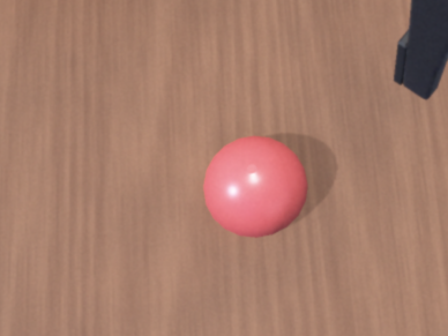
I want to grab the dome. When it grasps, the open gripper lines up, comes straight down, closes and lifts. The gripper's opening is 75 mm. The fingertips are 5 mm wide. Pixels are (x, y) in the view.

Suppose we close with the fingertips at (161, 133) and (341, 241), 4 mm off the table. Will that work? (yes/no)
yes
